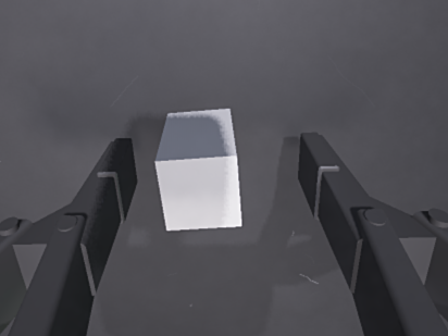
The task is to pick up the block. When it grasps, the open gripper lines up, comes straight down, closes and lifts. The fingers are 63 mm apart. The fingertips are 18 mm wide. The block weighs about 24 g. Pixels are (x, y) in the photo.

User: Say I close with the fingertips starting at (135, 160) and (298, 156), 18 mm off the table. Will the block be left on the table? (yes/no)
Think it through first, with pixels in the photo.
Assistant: Way in: clear.
The fingers overlap it by 17 mm from their tips.
Width at the pads: 27 mm
Once gripped, the pads press on it head-on.
Weight: about 24 g
Center of mass: (201, 164), 3 mm horizontally from the middle of where it's gripped
The pads can hold that.
Answer: no
